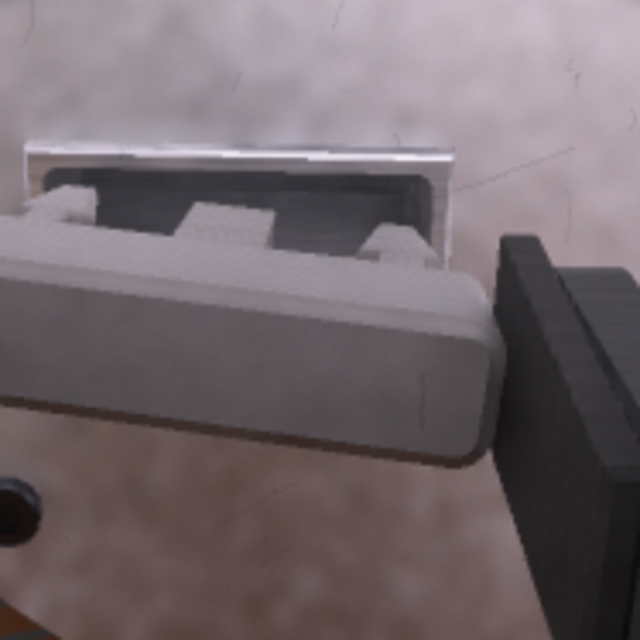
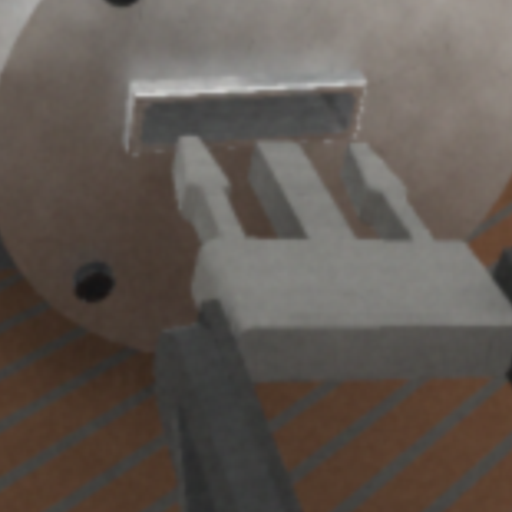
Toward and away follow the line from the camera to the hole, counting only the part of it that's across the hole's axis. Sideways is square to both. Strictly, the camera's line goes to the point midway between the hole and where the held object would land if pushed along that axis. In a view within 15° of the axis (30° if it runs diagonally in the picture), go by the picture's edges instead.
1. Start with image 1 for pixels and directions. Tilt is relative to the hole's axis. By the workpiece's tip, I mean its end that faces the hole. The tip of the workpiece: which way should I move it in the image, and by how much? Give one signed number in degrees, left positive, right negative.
2°
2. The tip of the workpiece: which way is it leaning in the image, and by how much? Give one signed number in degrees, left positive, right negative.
-2°
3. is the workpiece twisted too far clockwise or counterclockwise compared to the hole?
clockwise
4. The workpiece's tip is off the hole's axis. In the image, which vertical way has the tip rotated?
Down
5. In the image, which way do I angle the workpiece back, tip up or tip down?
Tip up
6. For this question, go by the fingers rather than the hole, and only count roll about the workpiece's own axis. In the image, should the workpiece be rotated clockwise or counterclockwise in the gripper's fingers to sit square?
counterclockwise
